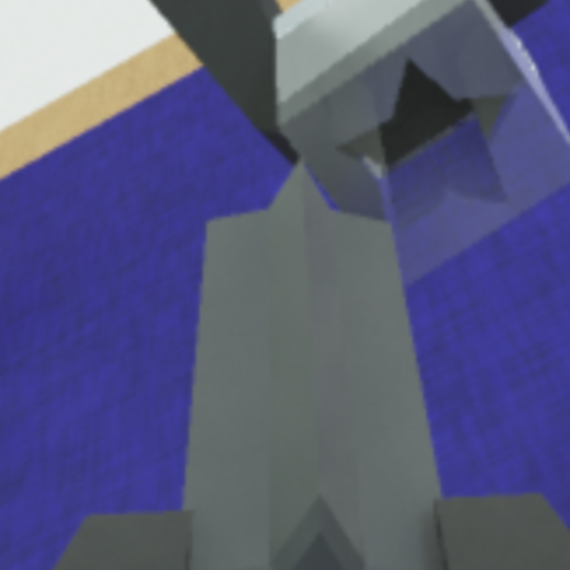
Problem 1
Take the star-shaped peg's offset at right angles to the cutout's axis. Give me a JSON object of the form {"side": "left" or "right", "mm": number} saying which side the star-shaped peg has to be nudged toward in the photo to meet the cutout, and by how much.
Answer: {"side": "right", "mm": 15.3}
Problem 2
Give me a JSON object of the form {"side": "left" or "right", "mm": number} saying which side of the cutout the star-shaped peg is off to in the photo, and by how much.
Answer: {"side": "left", "mm": 15.3}
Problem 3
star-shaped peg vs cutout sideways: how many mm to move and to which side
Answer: 15.3 mm, right
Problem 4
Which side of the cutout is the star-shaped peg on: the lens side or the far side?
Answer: the far side
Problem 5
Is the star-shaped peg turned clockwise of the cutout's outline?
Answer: Yes.
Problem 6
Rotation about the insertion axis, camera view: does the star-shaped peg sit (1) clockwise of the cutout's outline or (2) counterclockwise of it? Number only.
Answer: 1
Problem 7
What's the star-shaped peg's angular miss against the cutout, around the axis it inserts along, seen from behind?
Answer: 18 degrees clockwise
